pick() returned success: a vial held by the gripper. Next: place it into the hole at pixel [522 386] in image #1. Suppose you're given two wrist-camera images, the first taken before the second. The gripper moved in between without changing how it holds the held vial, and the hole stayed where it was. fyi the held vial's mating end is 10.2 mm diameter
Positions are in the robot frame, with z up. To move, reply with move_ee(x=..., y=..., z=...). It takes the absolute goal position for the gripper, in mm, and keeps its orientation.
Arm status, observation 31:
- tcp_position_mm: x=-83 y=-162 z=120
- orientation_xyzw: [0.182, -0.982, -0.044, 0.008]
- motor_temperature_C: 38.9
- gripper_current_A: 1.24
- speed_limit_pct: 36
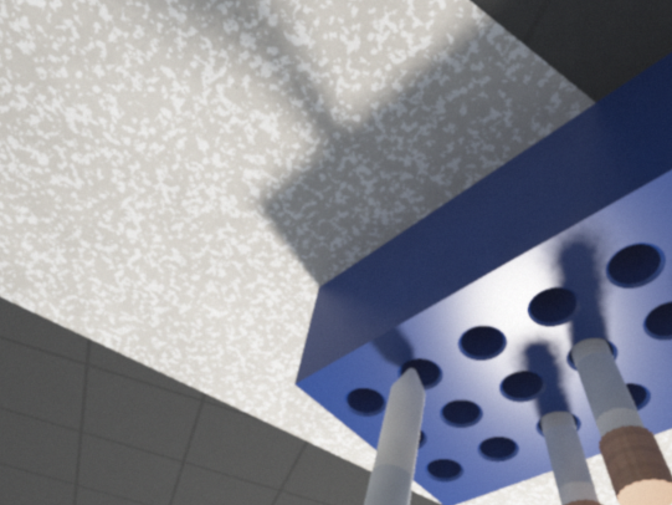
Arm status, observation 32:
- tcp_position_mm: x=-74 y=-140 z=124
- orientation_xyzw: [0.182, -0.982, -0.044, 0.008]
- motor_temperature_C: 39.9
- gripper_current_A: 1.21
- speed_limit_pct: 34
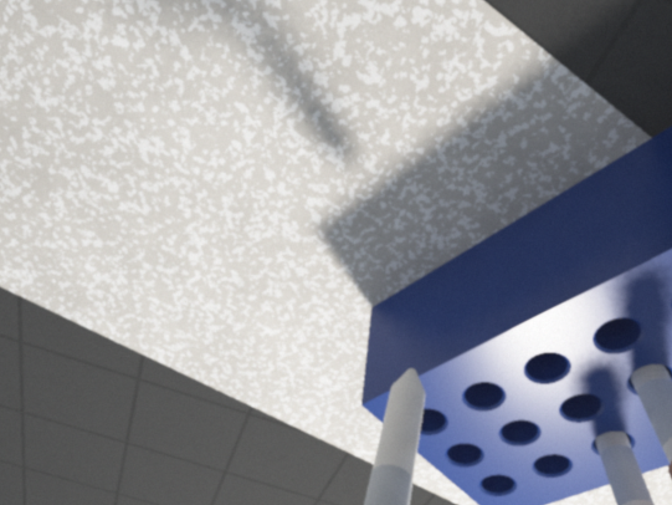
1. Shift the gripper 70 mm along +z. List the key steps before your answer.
Now at x=-74 y=-140 z=124
Move by x=0 y=0 z=70
x: -74 + 0 = -74
y: -140 + 0 = -140
z: 124 + 70 = 194
Final answer: move_ee(x=-74, y=-140, z=194)
